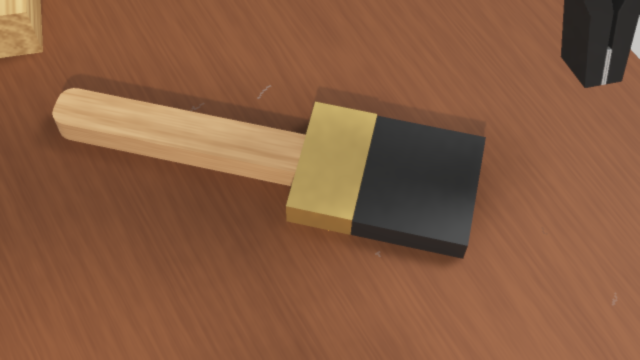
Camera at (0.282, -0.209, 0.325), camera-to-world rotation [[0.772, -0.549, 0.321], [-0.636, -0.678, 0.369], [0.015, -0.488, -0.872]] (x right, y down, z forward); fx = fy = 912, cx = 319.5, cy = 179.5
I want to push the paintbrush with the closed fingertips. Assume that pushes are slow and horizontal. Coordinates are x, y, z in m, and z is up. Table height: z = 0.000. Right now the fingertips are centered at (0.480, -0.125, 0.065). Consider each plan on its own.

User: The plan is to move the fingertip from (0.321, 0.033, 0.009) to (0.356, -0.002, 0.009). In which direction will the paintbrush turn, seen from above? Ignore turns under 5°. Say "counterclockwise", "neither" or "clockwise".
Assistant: neither

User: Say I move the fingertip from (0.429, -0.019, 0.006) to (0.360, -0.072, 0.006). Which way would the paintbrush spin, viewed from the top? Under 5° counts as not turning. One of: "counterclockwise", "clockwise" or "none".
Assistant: counterclockwise

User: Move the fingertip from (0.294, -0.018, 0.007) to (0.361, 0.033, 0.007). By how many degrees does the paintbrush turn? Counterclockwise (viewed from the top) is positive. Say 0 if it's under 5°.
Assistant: -20

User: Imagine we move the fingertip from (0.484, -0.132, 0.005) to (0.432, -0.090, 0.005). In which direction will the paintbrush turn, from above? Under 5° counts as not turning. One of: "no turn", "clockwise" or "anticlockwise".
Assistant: no turn

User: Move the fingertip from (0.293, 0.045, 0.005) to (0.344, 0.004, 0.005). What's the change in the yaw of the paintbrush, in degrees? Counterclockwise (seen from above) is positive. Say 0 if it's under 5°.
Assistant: 0
